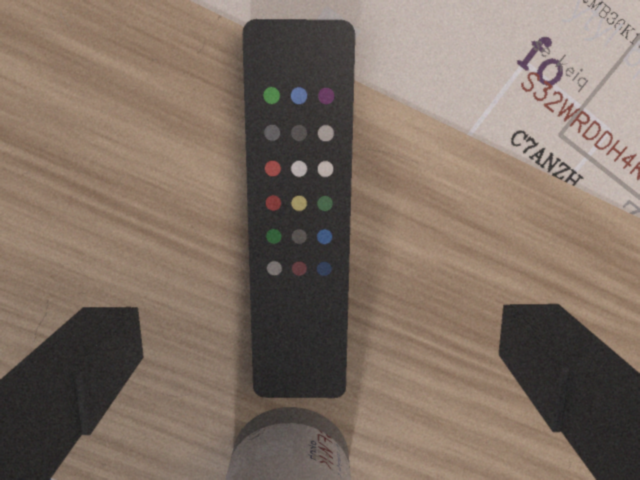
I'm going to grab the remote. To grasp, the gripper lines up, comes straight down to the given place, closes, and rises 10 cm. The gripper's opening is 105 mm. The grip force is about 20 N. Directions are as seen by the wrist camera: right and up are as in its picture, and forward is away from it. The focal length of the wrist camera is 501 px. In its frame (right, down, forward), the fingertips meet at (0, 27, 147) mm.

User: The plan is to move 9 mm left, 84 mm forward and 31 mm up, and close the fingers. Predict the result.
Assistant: The fingers miss it, and close on air.

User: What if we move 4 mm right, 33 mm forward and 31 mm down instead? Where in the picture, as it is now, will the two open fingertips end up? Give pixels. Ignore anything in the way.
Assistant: (186, 400) and (478, 398)

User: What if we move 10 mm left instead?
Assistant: (109, 332) and (467, 329)

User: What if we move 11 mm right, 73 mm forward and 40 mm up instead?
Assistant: (226, 209) and (466, 207)

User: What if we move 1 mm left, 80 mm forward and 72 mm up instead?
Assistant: (203, 139) and (435, 138)
